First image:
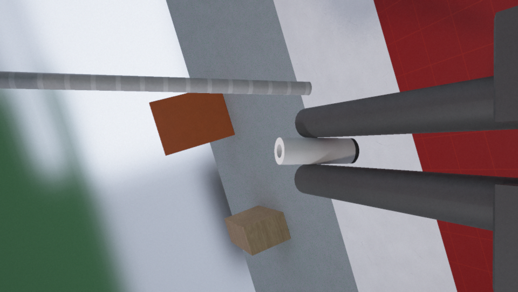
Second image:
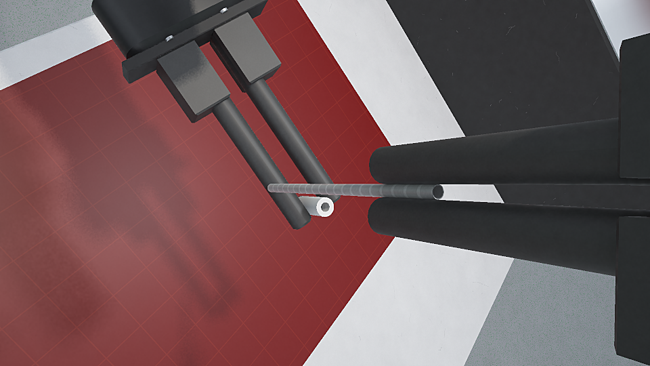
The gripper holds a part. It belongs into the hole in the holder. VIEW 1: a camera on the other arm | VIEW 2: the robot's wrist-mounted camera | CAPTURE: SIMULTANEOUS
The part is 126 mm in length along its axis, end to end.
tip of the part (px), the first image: (308,88)
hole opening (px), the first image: (279,151)
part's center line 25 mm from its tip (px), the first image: (233,86)
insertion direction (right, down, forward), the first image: [0.95, 0.00, 0.32]
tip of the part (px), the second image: (271,187)
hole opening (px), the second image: (325,207)
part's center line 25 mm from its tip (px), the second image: (290,188)
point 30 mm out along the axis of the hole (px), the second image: (352,209)
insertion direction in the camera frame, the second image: [-0.45, 0.00, 0.89]
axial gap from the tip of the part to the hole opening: 0.2 mm
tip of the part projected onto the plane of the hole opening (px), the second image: (271,187)
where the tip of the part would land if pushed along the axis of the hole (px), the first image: (309,88)
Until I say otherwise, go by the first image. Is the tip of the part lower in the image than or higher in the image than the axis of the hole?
higher
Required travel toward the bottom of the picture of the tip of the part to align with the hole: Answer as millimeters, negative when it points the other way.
+22.3
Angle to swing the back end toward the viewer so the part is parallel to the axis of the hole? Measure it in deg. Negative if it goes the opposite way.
+1
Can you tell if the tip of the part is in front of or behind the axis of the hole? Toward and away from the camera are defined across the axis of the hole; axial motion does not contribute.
in front
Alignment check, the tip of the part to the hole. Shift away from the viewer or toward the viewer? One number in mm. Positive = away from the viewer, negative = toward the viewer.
+24.9
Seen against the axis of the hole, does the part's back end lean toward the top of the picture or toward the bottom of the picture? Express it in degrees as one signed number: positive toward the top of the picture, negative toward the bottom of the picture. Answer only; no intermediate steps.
-1
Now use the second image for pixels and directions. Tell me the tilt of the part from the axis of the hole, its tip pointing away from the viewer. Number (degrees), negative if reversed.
-2
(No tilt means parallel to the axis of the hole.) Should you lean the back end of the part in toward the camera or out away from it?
toward
